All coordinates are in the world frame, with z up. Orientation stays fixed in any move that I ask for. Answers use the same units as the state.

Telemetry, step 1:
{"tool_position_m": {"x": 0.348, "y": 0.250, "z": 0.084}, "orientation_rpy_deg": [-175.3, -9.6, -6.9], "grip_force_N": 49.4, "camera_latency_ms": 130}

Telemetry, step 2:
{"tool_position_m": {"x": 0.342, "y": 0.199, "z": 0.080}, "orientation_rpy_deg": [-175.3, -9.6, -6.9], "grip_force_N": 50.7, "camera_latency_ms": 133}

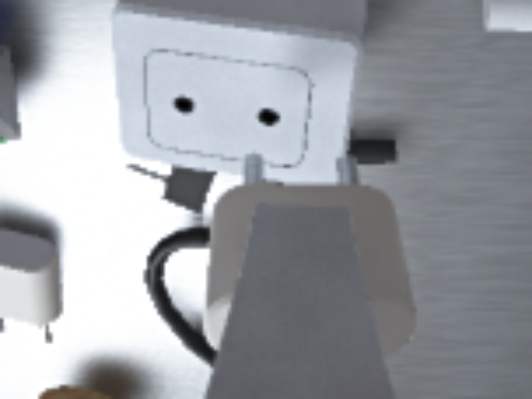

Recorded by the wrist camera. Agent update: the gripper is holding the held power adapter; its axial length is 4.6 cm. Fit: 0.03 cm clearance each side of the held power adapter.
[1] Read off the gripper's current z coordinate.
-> 0.080 m
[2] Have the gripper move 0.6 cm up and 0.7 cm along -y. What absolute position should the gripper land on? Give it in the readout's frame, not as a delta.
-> {"x": 0.342, "y": 0.192, "z": 0.086}
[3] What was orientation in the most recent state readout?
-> [-175.3, -9.6, -6.9]
